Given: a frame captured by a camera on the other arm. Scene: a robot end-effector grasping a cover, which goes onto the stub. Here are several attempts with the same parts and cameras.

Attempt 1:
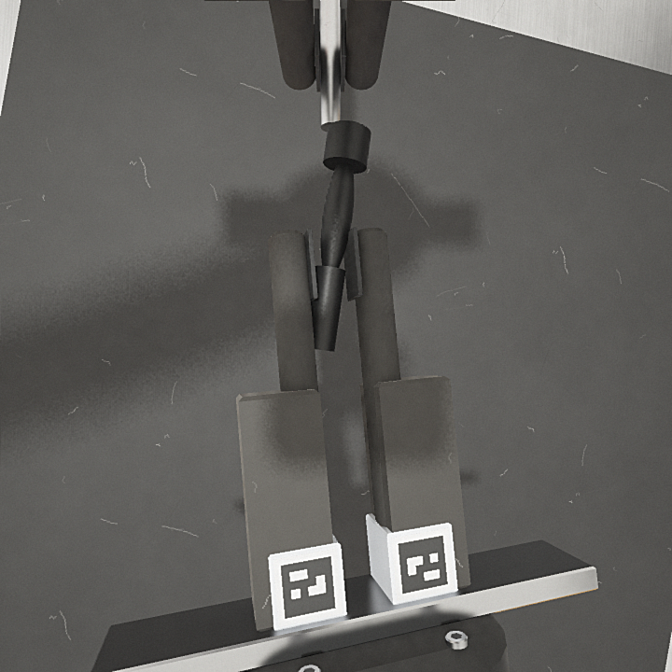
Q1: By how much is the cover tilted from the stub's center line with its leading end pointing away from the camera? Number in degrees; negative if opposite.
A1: -4
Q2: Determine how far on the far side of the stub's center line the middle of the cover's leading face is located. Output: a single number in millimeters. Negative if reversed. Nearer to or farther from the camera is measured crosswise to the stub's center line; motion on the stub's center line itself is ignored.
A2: -0.4
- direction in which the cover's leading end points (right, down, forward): [0.14, -0.99, 0.02]

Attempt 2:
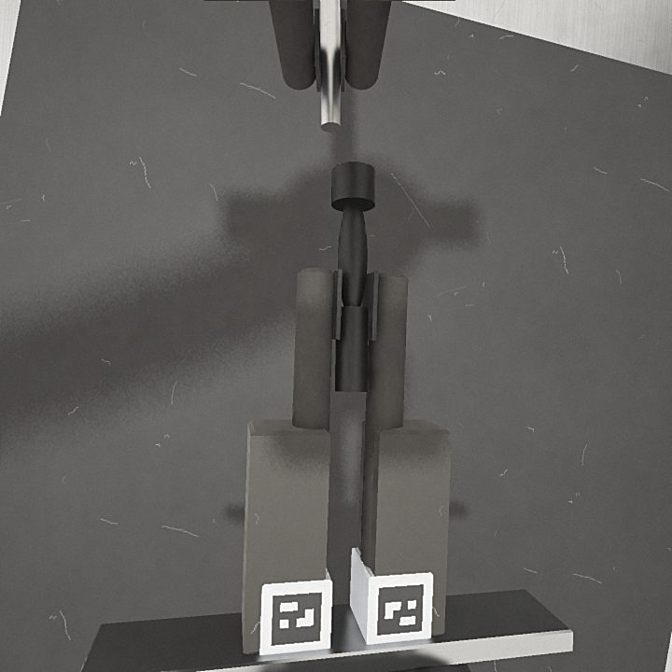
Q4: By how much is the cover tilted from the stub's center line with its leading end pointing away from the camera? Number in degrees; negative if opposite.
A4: 0
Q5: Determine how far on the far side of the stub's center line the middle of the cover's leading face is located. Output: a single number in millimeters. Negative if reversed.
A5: 1.5
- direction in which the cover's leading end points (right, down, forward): [0.01, -1.00, 0.09]

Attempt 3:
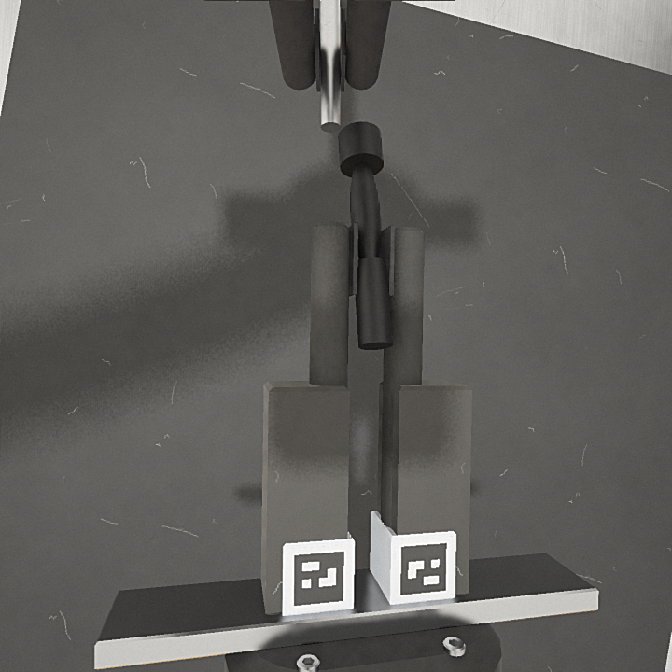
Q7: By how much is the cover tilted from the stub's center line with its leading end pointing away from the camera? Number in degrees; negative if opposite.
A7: 9
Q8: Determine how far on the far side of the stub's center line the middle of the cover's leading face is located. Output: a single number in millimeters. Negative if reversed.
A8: 2.4
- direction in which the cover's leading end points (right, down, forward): [-0.06, -0.97, 0.24]

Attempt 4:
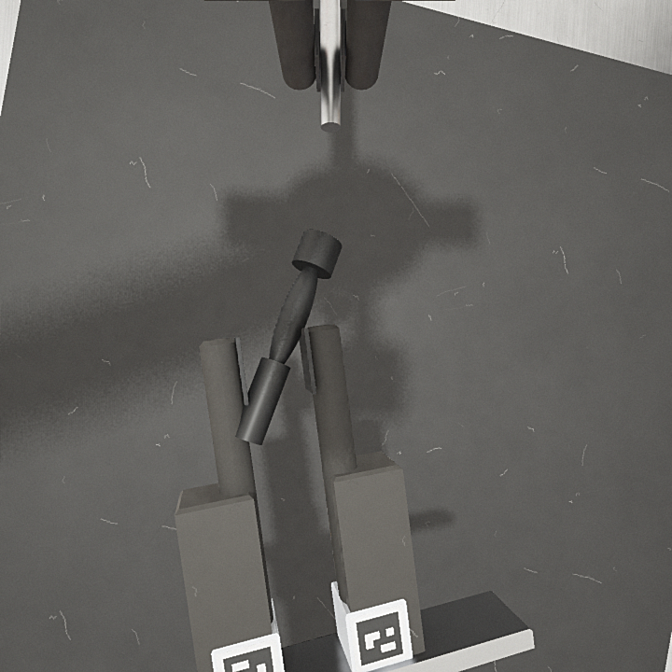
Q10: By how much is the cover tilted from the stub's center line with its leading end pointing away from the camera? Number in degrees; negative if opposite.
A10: 6
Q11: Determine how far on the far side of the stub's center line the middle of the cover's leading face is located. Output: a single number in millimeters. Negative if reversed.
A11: 10.4
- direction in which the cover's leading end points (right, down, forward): [0.33, -0.92, 0.19]

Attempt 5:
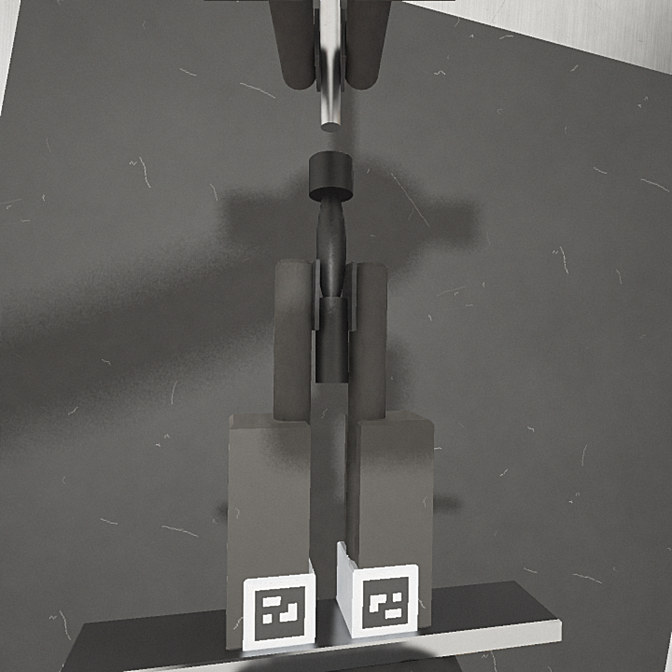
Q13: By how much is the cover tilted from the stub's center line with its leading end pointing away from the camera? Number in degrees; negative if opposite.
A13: 0
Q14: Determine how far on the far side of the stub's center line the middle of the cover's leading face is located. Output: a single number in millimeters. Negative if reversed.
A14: 0.0
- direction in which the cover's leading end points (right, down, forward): [-0.01, -1.00, 0.09]

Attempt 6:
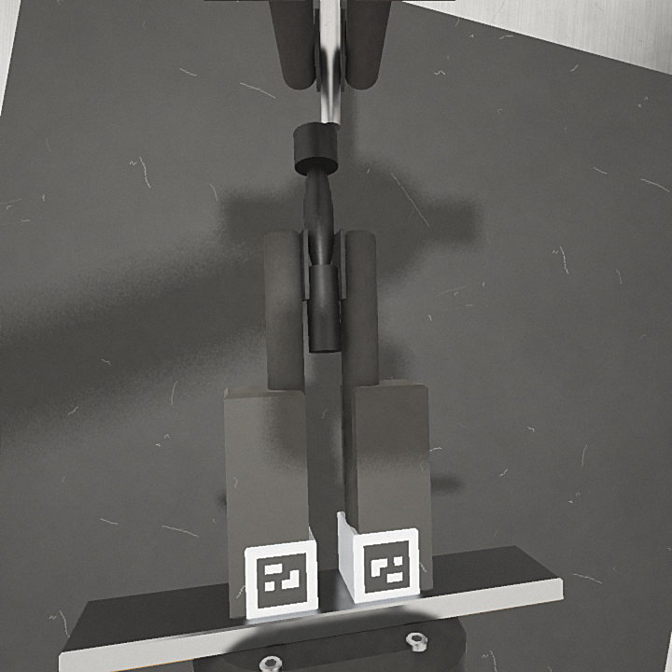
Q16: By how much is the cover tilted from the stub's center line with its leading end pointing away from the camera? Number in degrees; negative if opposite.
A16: 2
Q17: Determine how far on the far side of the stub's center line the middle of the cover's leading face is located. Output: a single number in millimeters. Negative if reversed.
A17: 0.9
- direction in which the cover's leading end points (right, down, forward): [-0.05, -0.99, 0.13]

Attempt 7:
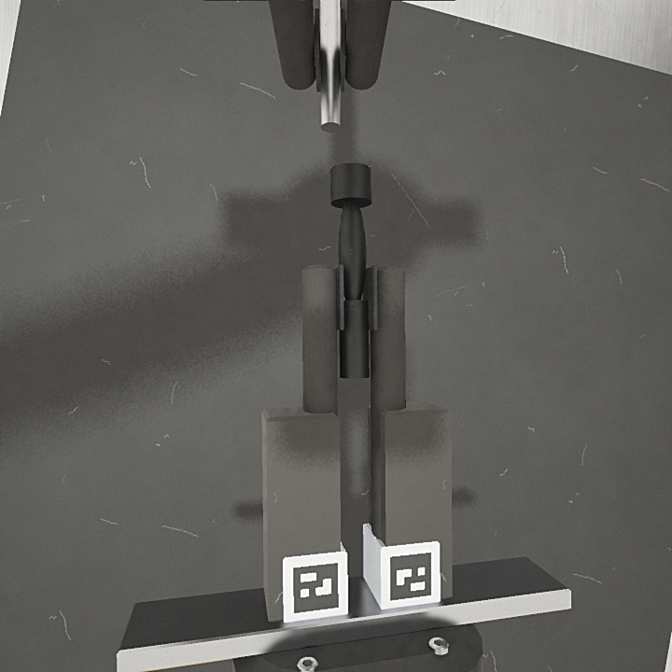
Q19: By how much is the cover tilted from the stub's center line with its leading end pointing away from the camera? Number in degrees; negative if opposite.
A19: -4
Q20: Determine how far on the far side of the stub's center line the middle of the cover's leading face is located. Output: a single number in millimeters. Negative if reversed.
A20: 9.0
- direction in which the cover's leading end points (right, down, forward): [-0.02, -1.00, 0.01]

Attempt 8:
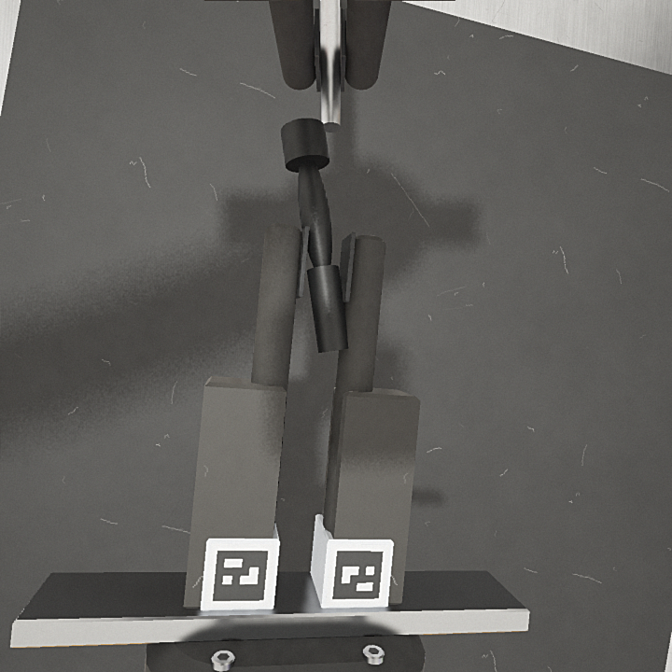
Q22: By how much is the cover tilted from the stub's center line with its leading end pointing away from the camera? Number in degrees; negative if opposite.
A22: -3
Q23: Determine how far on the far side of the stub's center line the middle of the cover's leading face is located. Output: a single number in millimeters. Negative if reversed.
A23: -2.1
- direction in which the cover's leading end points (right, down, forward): [-0.14, -0.99, 0.03]
